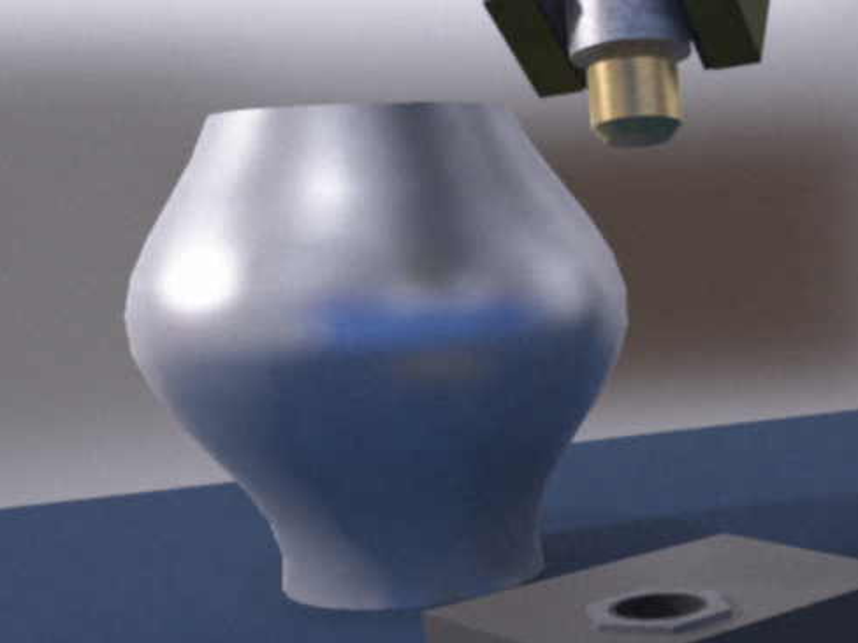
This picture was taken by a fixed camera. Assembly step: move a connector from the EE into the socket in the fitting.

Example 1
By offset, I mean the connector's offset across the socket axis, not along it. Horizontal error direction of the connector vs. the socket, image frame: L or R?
R
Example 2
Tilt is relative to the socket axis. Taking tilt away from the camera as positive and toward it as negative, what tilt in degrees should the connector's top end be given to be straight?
-11°
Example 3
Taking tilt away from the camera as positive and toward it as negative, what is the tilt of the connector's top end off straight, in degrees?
+11°
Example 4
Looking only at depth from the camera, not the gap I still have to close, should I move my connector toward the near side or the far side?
Toward the near side.
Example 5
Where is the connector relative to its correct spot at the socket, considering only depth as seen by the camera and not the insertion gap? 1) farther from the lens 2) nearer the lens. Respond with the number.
1
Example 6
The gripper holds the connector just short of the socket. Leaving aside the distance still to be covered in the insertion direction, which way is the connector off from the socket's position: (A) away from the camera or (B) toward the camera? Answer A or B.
A
